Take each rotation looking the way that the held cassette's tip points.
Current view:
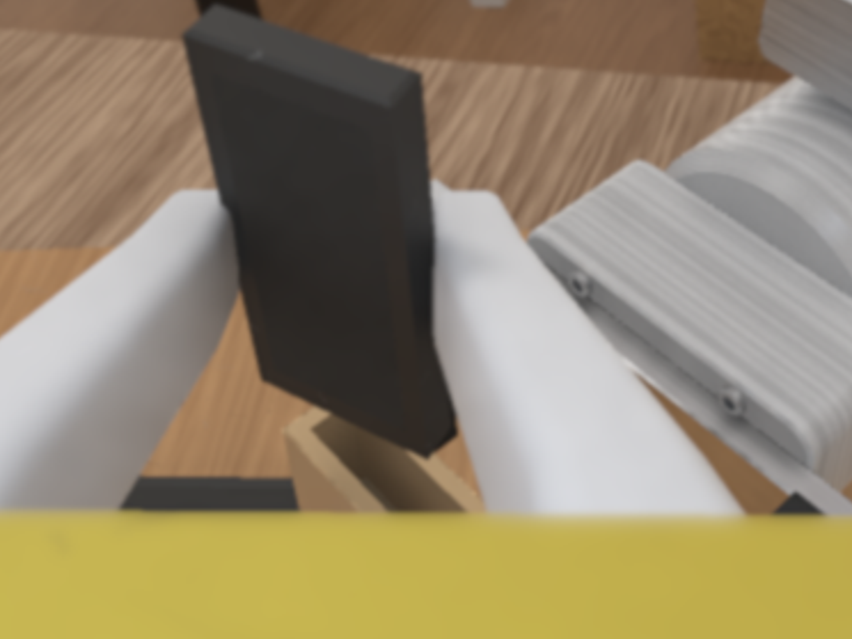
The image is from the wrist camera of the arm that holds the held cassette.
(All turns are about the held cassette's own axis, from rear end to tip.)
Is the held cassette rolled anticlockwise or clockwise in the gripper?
Clockwise
